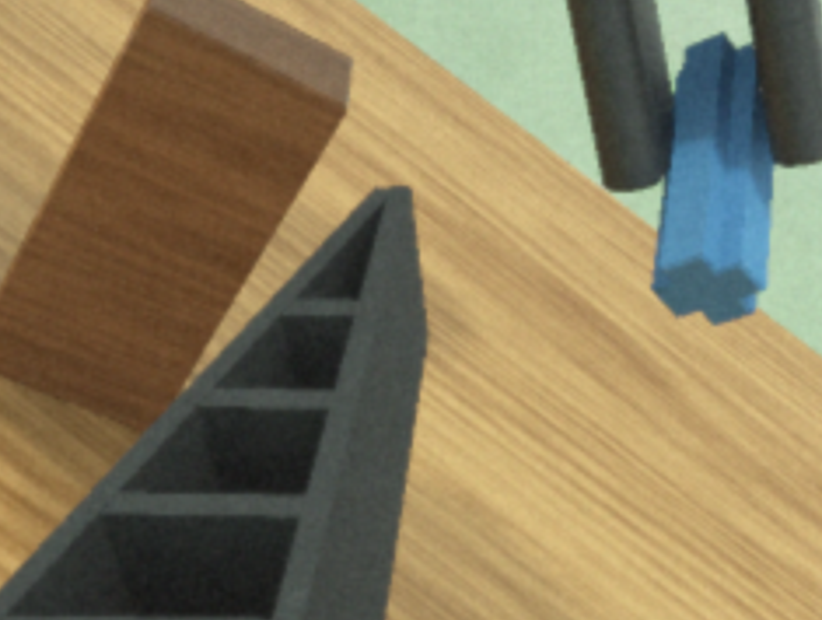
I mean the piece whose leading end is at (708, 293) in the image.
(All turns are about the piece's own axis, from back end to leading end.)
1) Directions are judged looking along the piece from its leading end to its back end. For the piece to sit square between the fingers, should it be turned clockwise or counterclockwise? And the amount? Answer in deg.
clockwise, 19°
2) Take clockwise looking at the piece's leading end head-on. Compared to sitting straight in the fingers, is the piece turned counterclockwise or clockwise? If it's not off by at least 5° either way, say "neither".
counterclockwise
